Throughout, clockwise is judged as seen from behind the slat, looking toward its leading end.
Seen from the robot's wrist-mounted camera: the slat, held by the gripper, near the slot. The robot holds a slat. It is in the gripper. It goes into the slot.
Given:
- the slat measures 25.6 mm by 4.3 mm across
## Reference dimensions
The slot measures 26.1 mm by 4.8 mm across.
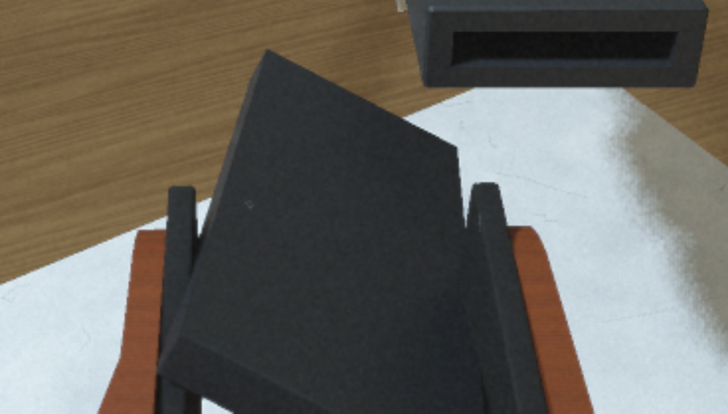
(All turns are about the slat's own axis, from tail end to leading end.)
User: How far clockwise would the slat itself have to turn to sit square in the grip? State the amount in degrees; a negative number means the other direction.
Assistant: -27.3
